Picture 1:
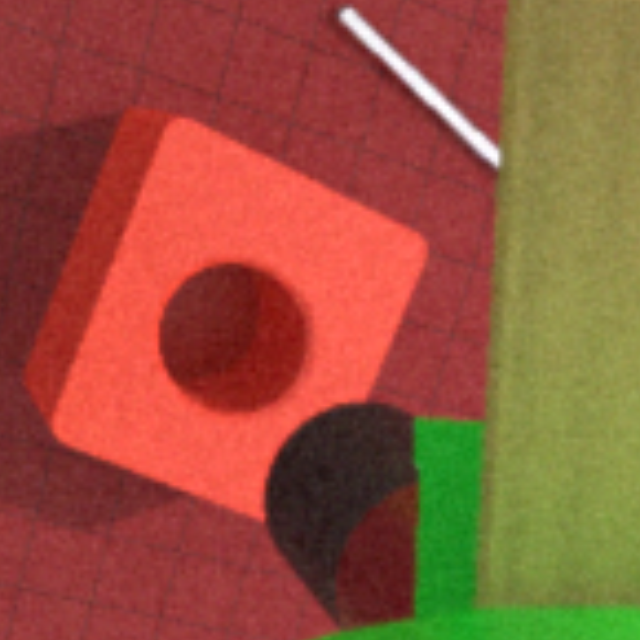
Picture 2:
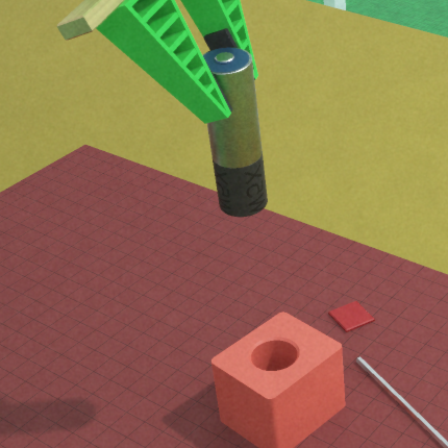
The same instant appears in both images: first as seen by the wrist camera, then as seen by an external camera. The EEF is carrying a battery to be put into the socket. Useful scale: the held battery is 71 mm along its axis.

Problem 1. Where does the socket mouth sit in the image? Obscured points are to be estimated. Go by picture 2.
(274, 353)
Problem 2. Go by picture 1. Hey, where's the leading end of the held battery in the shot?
(357, 495)
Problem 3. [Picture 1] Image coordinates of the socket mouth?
(235, 341)
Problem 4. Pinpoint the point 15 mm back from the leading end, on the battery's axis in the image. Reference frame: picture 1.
(402, 542)
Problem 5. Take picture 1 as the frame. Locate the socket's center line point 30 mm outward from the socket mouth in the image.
(282, 376)
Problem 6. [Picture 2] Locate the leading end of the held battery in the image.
(243, 202)
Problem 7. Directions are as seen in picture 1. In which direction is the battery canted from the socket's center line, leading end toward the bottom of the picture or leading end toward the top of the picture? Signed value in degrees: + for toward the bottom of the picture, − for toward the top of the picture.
-5
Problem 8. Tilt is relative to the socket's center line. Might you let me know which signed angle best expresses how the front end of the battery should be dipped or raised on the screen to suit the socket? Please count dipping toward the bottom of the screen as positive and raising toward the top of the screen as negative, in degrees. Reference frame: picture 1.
+5°
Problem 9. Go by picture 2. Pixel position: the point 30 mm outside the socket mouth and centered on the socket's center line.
(268, 304)
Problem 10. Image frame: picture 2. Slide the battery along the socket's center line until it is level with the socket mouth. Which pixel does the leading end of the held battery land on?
(261, 354)
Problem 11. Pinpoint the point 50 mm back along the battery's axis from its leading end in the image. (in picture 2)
(230, 103)
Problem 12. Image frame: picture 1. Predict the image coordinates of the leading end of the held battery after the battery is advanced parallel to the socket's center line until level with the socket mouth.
(199, 358)
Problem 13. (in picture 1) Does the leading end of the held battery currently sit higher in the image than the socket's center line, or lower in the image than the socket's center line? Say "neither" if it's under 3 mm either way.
neither
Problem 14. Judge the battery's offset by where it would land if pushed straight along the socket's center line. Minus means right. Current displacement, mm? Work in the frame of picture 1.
6 mm
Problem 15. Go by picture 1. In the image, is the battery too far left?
Yes
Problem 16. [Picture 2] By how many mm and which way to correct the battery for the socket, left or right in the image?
6 mm right
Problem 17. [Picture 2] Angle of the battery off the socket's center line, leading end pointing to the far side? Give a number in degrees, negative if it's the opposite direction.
5
